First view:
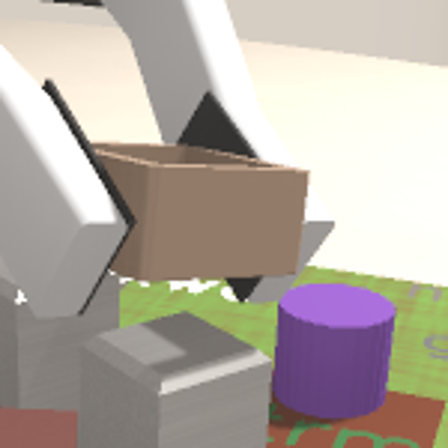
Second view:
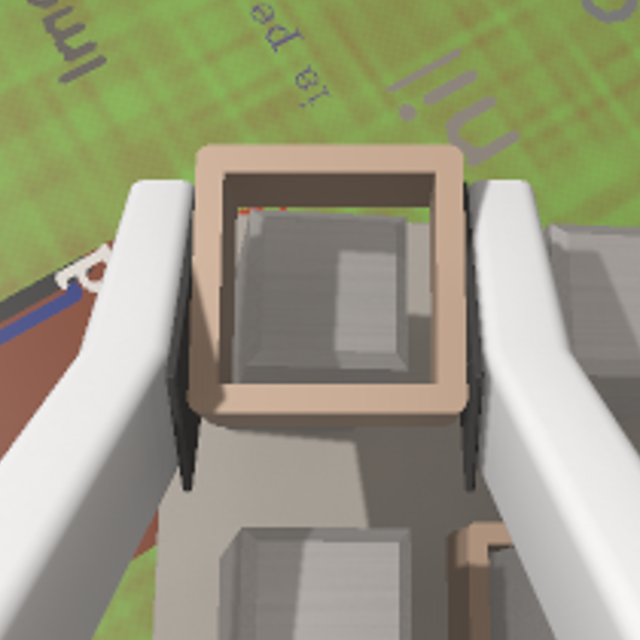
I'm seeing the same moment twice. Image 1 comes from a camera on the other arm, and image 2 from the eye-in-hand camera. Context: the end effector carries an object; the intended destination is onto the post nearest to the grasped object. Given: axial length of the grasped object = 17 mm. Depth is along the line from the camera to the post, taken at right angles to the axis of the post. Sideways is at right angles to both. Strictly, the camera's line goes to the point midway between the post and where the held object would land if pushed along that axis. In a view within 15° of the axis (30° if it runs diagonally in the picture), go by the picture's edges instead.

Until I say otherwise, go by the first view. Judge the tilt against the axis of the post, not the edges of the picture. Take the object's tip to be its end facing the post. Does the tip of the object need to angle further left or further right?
Further right

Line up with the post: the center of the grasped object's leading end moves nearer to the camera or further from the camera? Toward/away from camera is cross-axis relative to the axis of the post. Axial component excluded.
Nearer

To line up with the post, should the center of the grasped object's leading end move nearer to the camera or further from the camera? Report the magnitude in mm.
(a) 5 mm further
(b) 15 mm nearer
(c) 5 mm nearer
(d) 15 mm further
c

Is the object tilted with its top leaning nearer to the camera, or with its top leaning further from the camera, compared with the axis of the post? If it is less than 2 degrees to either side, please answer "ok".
Further
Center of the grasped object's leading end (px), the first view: (162, 257)
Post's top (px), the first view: (175, 341)
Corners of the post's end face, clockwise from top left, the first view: (96, 334), (186, 310), (256, 347), (163, 375)
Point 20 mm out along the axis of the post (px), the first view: (178, 224)
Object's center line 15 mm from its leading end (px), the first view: (172, 166)
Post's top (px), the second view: (330, 285)
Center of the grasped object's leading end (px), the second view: (332, 301)
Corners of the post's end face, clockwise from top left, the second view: (265, 218), (395, 224), (396, 352), (262, 348)
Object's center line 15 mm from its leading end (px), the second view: (329, 278)
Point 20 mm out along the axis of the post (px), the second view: (351, 243)
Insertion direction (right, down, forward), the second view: [-0.16, 0.32, 0.93]
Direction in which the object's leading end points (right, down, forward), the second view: [0.00, 0.25, 0.97]
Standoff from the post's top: 13 mm
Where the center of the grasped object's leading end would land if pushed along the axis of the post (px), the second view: (320, 324)
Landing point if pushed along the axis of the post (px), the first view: (161, 327)
